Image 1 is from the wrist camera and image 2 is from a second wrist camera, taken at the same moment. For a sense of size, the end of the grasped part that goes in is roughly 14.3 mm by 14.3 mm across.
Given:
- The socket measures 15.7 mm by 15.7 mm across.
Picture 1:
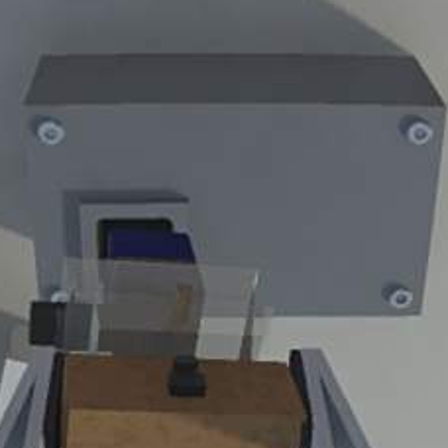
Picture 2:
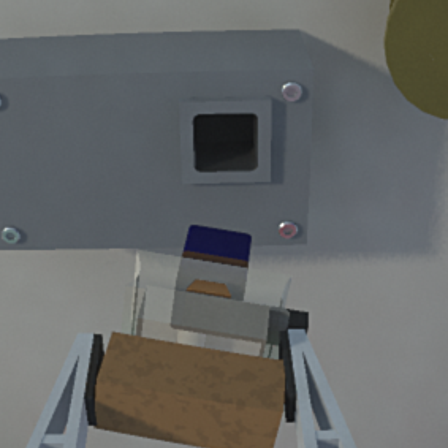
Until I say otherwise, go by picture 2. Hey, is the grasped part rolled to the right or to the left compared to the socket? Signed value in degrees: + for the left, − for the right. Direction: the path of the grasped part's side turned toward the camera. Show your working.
Across its tip, its midline runs from (187, 248) to (246, 258)
Matched to the socket, that would run from (187, 252) to (246, 254)
So it's rolled about 8° to the right
Answer: -8
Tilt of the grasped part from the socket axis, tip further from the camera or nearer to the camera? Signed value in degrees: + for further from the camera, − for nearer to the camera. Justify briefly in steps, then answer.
If it were straight, the grasped part would be seen about 33° from end-on
It's seen about 35° from end-on
Its tail end leans 35 - 33 = 2° further from the camera, so its tip points nearer to the camera
Answer: -2
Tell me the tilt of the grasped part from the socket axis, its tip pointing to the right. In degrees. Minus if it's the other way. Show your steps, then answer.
Tip at (217, 253)
50 mm back along its center line: (188, 408)
If it were straight, that would be at (222, 405)
The difference has a component of 34.8 px to the left
At about 5.57 px/mm, that's 34.8 / 5.57 = 6.2 mm
Its tail end leans asin(6.2 / 50) = 7° that way, so its tip points to the right
Answer: 7
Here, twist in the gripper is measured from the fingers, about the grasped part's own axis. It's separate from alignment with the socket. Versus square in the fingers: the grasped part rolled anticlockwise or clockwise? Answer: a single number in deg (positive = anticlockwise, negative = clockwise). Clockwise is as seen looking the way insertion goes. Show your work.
Across its tip, its midline runs from (187, 248) to (246, 258)
Square in the fingers, that would run from (187, 252) to (246, 255)
So it's rolled about 8° clockwise
Answer: -8
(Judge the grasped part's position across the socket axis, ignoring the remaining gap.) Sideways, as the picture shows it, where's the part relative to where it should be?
Too far left
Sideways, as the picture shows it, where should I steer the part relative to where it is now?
Further right
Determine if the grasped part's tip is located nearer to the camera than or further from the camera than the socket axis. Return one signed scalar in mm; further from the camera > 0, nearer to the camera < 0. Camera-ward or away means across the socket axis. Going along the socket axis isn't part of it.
13.7
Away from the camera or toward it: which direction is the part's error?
Away from the camera.
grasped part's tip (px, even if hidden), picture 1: (145, 264)
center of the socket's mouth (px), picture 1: (135, 252)
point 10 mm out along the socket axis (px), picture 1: (133, 276)
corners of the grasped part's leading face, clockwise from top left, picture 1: (111, 228), (187, 232), (176, 298), (104, 294)
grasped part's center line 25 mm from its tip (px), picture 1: (161, 338)
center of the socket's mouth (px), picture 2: (225, 143)
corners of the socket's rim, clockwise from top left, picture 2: (193, 115), (257, 113), (257, 170), (195, 171)
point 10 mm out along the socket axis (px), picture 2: (227, 161)
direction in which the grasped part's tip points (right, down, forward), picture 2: [0.14, -0.49, 0.86]
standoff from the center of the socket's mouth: 29.2 mm
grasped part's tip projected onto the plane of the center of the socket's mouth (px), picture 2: (214, 191)
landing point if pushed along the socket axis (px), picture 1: (148, 193)
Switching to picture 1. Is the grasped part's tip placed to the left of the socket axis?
no
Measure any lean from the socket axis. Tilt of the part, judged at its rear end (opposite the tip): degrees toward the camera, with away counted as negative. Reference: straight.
2°
